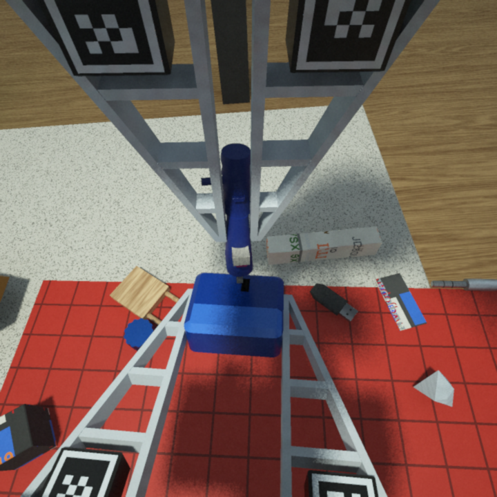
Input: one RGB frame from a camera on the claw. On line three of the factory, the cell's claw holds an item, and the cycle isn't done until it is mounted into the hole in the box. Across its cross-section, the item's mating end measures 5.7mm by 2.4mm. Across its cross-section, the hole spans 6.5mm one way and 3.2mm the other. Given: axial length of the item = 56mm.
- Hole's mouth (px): (245, 285)
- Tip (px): (239, 278)
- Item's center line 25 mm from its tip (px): (238, 231)
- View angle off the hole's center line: 39.0°
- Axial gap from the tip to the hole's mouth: 0.2 mm
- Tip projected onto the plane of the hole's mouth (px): (239, 278)
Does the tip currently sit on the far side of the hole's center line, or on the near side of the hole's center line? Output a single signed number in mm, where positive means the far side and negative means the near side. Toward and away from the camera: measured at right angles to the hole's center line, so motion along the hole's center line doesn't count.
+3.6
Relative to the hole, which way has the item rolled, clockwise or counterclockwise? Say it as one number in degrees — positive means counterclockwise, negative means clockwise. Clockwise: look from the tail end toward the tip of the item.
+11.9
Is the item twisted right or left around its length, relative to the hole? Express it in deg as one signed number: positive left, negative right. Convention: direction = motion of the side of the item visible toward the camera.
-11.9
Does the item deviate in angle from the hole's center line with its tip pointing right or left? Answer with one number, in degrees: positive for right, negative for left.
-0.8
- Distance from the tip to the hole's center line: 4.3 mm
